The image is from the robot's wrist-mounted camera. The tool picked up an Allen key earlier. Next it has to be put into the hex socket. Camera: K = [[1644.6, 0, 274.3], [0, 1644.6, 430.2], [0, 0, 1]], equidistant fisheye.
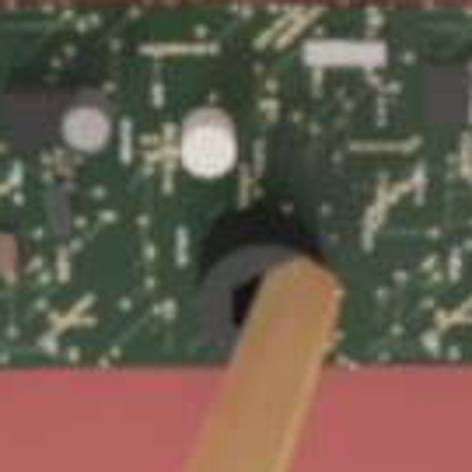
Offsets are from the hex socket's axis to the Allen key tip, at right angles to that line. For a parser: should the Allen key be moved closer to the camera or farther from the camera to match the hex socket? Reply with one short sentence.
It should be moved farther from the camera.
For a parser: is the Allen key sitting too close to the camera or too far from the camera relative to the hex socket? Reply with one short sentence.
It is too close to the camera.
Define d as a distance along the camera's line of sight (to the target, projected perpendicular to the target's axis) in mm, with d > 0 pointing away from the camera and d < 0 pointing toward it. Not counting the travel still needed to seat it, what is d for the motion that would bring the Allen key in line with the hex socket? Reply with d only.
10.3
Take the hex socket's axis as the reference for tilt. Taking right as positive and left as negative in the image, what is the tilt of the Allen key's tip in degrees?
13°
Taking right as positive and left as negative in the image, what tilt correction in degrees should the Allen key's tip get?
-13°
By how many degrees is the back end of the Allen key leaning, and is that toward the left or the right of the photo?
13°, toward the left.
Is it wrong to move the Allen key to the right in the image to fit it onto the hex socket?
Yes
